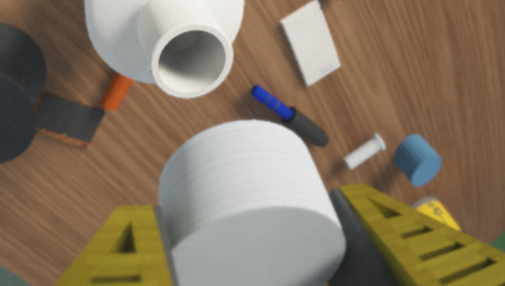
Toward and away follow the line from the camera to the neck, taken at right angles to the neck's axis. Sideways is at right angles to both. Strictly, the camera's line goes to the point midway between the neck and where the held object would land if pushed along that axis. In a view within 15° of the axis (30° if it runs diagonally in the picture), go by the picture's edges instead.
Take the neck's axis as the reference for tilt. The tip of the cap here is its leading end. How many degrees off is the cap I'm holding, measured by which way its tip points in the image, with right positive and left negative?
7°

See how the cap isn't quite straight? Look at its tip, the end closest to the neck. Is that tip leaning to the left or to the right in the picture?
Right

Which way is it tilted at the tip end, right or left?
right

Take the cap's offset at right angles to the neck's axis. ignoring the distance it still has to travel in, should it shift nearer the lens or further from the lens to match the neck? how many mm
nearer the lens, 3 mm

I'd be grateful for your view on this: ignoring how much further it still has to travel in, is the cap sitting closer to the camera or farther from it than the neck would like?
farther

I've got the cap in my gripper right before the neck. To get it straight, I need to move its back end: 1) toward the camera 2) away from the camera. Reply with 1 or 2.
2

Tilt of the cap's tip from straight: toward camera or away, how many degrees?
Away, 4°

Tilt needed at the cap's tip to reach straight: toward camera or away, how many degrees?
Toward, 4°

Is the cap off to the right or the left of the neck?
It's off to the left.

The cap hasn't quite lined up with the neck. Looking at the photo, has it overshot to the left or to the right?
It has overshot to the left.

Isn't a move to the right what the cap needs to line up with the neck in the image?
Yes
